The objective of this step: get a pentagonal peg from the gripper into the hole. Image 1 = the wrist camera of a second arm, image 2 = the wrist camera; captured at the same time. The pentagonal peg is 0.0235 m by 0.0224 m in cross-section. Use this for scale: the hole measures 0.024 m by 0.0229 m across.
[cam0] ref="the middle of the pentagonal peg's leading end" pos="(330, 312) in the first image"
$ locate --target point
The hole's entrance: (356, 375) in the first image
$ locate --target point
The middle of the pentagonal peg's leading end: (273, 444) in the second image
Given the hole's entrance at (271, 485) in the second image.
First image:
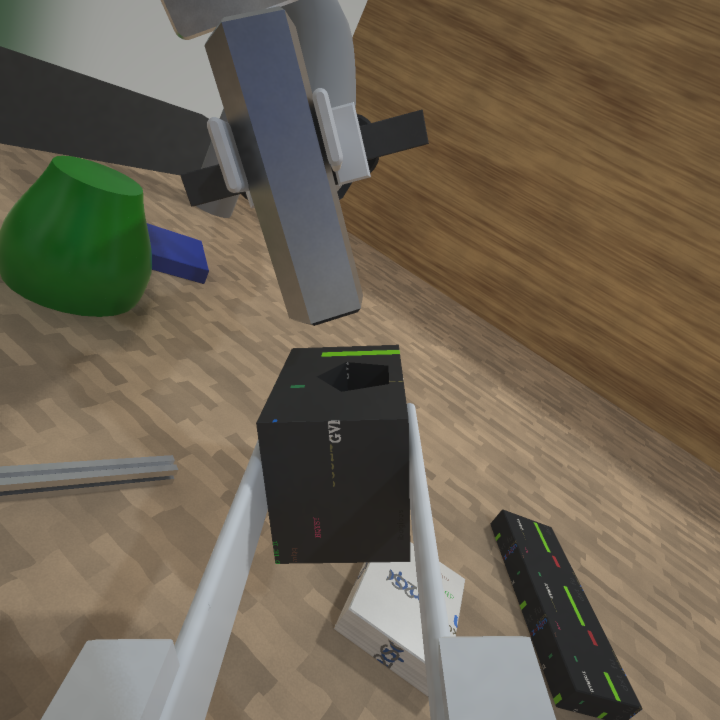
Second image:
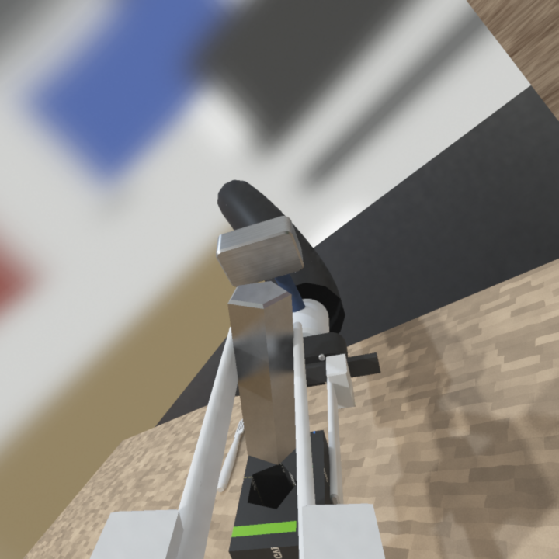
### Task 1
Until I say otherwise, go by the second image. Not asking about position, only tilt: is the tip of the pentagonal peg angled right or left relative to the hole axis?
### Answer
Left

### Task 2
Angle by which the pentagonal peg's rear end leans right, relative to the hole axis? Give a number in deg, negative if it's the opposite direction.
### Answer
10.5

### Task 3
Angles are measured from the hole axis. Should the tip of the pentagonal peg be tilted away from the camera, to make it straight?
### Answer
No

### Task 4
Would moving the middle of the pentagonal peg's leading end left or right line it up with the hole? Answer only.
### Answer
Left
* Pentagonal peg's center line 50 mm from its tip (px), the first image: (279, 132)
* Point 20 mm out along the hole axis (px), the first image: (353, 314)
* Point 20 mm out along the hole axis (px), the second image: (258, 453)
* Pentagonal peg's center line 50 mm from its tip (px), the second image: (263, 348)
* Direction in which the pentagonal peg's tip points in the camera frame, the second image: [0.07, 0.93, 0.37]
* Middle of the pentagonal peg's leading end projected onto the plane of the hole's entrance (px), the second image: (285, 479)
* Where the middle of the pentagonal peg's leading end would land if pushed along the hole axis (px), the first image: (334, 379)
